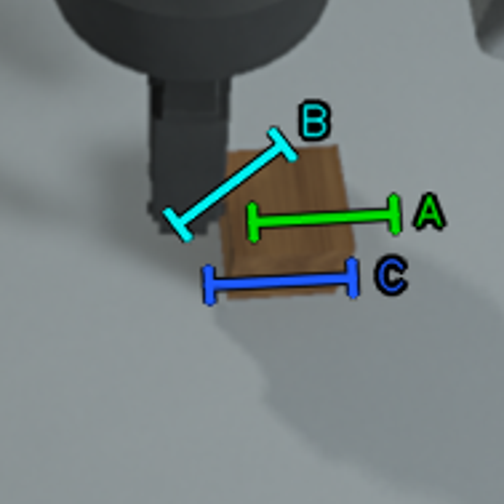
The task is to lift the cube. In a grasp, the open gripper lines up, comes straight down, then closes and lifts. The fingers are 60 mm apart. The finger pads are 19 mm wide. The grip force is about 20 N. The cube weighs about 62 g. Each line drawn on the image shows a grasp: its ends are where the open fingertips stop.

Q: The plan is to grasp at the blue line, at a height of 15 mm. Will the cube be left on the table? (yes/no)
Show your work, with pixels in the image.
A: Open fingertips: [209, 285] and [352, 277]
Way in: clear.
The fingers overlap it by 32 mm from their tips.
Width at the pads: 46 mm
Once gripped, the pads press on it head-on.
Weight: about 62 g
Center of mass: [281, 224], 21 mm horizontally from the middle of where it's gripped
The pads can hold that.
Answer: no
